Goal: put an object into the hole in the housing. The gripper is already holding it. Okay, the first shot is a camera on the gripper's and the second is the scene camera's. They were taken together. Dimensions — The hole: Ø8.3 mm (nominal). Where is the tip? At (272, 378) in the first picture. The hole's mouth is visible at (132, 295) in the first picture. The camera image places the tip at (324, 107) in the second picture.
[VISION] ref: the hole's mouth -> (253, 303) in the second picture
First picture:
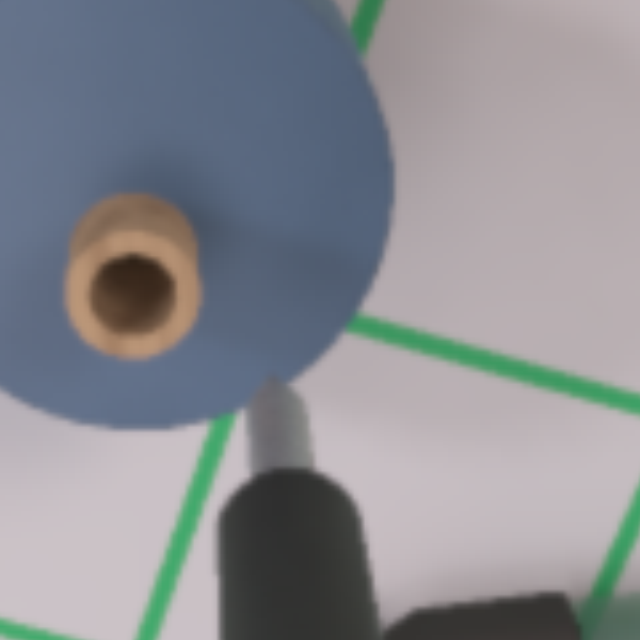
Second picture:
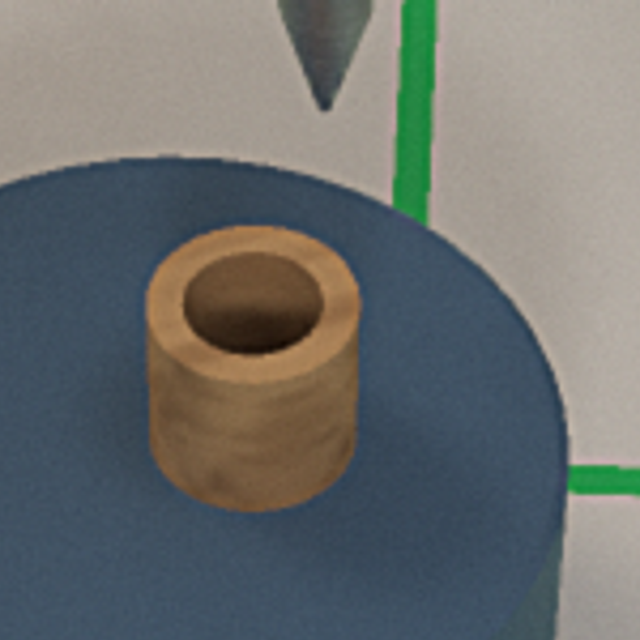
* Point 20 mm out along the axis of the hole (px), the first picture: (132, 380)
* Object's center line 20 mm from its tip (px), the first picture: (282, 469)
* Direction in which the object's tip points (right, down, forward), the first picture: [0.07, -0.40, 0.91]
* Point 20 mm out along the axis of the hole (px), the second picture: (252, 50)
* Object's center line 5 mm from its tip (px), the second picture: (325, 46)
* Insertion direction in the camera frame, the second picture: [0.03, 0.57, 0.82]
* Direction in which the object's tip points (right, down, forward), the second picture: [0.04, 0.55, 0.83]
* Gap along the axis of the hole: 1.5 mm
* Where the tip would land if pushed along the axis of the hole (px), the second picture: (324, 125)
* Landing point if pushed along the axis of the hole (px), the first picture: (271, 372)
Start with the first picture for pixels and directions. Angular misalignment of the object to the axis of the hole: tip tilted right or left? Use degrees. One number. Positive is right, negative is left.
1
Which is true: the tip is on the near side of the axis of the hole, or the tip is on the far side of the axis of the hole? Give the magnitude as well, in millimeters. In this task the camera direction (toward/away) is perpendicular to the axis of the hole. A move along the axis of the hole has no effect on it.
8.8 mm to the far side
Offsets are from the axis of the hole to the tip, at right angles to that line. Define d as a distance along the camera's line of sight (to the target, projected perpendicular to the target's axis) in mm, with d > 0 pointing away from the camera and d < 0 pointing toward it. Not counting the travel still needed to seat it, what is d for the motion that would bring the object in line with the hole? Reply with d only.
-8.8
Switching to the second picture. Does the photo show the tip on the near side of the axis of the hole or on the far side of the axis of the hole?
Far side
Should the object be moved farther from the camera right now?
No
